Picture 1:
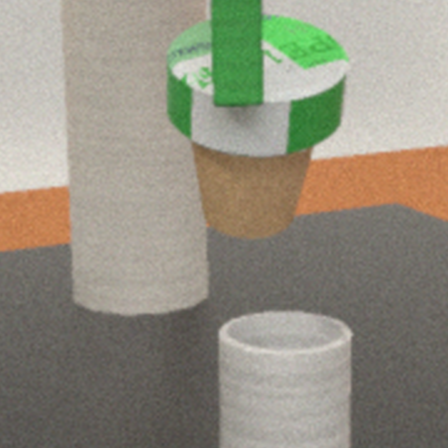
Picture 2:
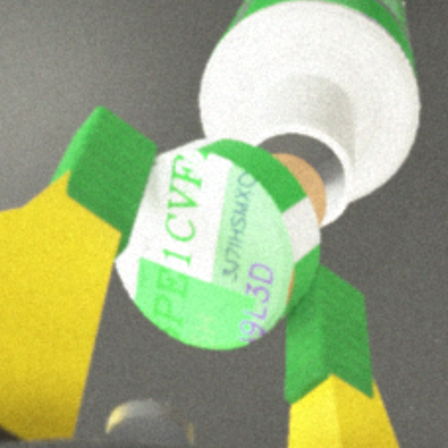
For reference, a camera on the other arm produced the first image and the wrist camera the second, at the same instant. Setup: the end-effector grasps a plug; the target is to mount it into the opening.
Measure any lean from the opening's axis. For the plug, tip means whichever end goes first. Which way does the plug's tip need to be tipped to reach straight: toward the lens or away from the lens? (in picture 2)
Toward the lens, by 8°.
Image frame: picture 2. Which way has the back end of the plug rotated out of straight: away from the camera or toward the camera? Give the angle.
Toward the camera, 8°
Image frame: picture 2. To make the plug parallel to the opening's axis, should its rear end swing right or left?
Right
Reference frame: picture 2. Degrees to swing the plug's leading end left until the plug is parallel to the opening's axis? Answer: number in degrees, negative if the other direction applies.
19
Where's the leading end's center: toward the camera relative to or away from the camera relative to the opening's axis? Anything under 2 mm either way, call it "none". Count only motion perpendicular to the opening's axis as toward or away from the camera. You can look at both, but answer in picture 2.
Toward
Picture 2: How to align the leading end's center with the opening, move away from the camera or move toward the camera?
Away
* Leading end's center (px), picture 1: (248, 212)
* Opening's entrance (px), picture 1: (285, 330)
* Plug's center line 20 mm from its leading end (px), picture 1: (254, 108)
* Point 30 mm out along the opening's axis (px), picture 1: (286, 164)
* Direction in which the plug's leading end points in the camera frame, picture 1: [-0.01, 0.78, 0.63]
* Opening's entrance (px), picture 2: (293, 180)
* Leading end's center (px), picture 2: (283, 198)
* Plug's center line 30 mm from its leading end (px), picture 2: (194, 255)
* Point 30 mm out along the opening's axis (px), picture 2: (275, 263)
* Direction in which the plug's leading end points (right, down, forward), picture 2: [0.48, -0.18, 0.86]
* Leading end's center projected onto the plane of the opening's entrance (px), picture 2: (296, 143)
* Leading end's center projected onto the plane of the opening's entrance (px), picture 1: (248, 339)
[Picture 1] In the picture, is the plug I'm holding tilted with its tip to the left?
Yes
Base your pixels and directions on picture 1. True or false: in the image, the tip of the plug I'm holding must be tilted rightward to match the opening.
True
